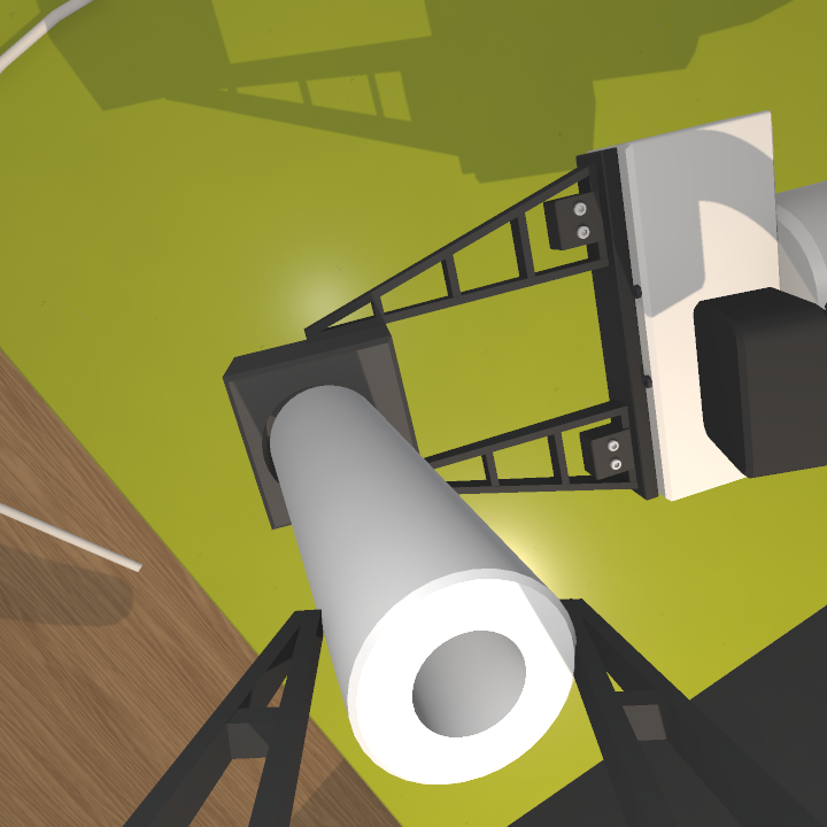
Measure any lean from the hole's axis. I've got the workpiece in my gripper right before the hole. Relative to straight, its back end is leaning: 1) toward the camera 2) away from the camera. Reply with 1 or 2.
1
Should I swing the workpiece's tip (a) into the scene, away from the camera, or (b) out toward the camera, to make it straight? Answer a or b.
b
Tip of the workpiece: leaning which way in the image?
Left
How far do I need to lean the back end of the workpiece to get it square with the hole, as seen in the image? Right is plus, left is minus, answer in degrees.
-9°
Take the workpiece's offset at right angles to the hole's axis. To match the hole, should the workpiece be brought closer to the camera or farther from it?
Farther
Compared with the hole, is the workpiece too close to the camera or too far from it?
Too close
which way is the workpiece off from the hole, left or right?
right
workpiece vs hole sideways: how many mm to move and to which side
1.0 mm, left
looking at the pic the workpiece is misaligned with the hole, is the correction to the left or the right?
to the left
